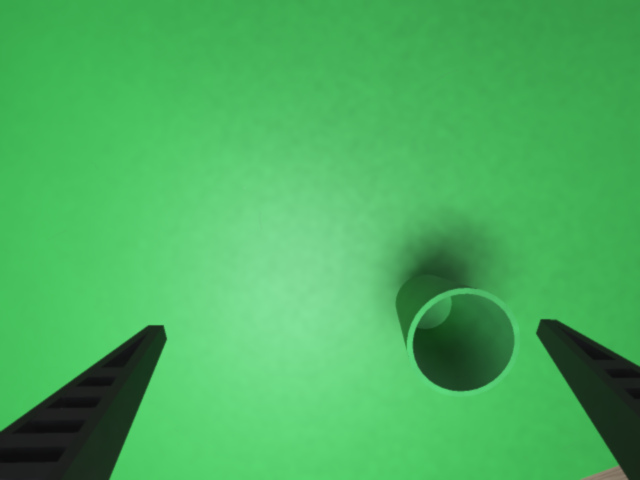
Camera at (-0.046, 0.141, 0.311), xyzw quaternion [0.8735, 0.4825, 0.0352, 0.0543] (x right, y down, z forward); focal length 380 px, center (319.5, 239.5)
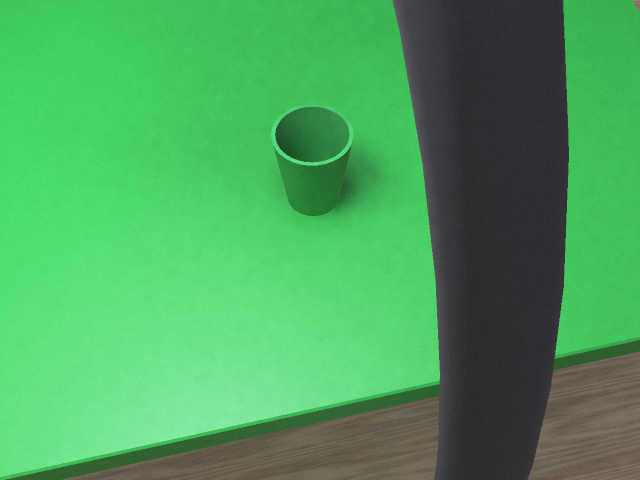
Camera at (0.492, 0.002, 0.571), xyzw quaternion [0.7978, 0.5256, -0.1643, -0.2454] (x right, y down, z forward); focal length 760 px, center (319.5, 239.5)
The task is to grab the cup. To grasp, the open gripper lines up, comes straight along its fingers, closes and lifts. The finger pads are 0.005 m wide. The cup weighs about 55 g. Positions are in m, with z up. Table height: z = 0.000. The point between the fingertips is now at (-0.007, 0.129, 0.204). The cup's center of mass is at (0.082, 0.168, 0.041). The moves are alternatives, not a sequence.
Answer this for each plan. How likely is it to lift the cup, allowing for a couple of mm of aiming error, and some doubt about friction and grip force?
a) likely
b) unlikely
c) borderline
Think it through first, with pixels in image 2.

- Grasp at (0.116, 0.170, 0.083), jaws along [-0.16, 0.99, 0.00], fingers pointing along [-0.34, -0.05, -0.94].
Open fingertips: (273, 190) and (383, 136)
Their height above the table: 0.083 m
Way in: clear.
The fingers overlap it by 0.003 m from their tips.
They meet a corner or a slope.
That's too steep for friction to hold.
Answer: b

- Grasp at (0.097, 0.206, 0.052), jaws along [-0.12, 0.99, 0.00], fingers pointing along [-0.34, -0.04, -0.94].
Open fingertips: (305, 182) and (409, 135)
Their height above the table: 0.052 m
Way in: a finger hits the cup at (310, 165).
Answer: b

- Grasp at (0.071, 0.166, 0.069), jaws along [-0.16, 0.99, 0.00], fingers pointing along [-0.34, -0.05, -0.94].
Open fingertips: (250, 164) and (356, 114)
Their height above the table: 0.069 m
Way in: clear.
The fingers overlap it by 0.018 m from their tips.
Width at the pads: 0.069 m
Once gripped, the pads press on it head-on.
Weight: about 55 g
Center of mass: (312, 167)
The pads can hold that.
Answer: a

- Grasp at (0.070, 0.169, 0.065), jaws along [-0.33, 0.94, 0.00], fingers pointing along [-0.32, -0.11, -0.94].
Open fingertips: (261, 172) and (352, 109)
Their height above the table: 0.065 m
Way in: clear.
The fingers overlap it by 0.022 m from their tips.
Width at the pads: 0.069 m
Once gripped, the pads press on it head-on.
Weight: about 55 g
Center of mass: (312, 167)
The pads can hold that.
Answer: a
